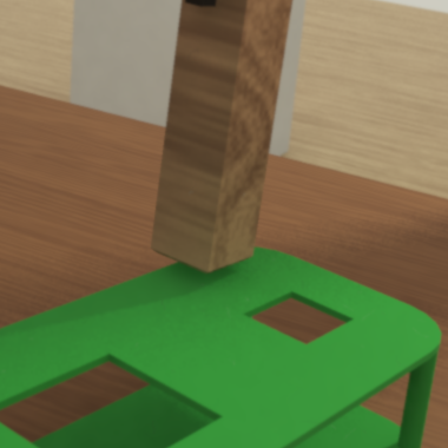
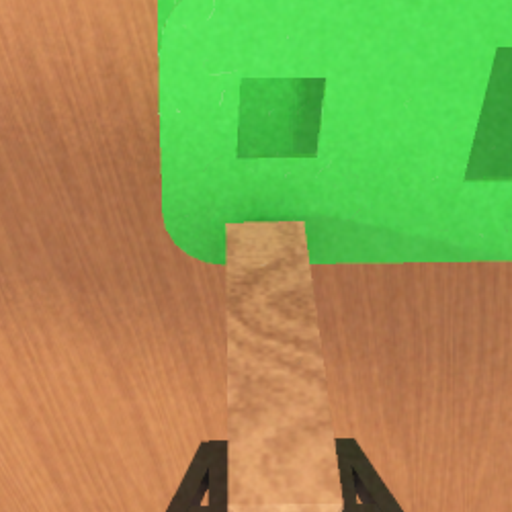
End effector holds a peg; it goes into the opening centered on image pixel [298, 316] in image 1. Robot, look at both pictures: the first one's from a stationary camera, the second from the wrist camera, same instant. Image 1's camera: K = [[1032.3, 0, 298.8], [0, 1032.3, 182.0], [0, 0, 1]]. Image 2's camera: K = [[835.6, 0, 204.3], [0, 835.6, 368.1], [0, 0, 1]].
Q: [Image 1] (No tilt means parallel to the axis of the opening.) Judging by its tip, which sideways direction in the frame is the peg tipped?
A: Left
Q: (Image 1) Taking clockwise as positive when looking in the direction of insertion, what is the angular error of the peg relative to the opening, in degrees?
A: -4°
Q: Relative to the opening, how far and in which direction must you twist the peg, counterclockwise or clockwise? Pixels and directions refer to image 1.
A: Twist it 4° clockwise.
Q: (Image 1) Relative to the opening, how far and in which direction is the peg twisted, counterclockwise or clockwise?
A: It's twisted 4° counterclockwise.
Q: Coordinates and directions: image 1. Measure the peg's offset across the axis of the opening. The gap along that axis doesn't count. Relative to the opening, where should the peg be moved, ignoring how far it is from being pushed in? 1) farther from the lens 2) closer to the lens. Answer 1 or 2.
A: 2
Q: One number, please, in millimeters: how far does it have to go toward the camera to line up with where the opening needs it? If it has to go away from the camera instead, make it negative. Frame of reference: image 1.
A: +18.5 mm
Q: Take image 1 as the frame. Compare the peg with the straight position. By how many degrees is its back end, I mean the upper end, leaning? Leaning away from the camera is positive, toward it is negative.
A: +3°
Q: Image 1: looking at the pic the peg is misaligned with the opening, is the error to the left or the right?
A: to the left
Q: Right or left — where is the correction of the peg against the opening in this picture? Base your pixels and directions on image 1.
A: Right
